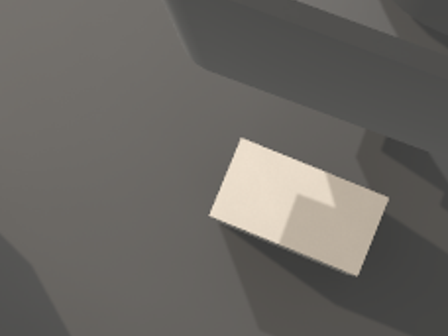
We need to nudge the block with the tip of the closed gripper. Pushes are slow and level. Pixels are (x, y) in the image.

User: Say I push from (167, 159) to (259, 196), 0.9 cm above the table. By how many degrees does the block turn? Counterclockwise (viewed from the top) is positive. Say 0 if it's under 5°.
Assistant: 0
